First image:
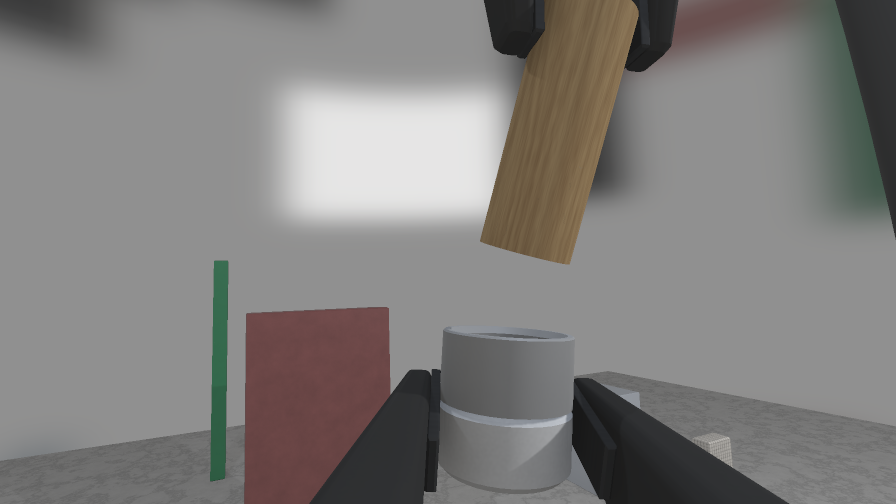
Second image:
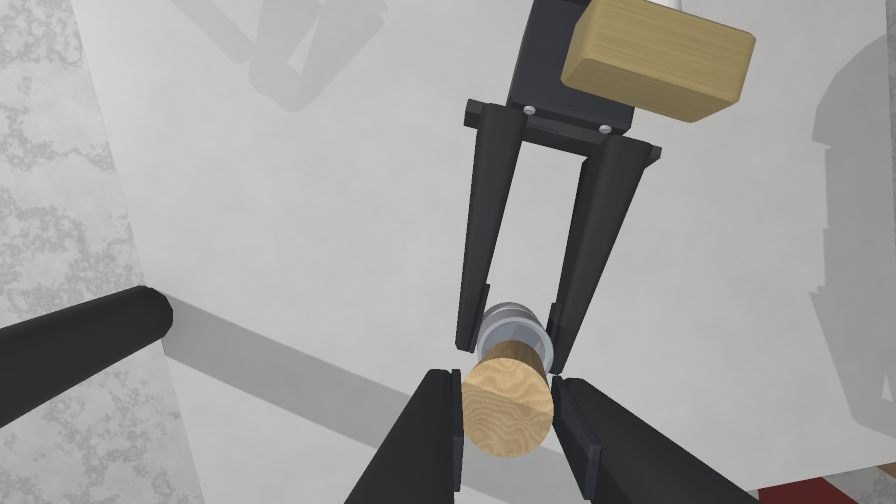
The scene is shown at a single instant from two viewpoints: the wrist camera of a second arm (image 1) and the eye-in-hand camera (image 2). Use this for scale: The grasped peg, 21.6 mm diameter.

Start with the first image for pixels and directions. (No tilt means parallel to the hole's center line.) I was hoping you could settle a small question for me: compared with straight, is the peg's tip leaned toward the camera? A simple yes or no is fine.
No
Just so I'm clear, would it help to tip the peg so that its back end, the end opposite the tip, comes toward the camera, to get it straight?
No
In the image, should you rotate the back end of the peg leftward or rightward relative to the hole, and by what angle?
Leftward, 12°
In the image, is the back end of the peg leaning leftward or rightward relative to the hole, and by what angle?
Rightward, 12°
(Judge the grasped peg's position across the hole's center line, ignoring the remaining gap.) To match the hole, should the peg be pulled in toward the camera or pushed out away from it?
Pulled in
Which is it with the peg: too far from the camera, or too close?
Too far from the camera, 1 mm.
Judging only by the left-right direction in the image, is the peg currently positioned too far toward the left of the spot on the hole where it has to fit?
No
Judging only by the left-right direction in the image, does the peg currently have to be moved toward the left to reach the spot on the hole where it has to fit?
Yes
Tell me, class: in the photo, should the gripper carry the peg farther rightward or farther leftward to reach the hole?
It should carry it farther leftward.
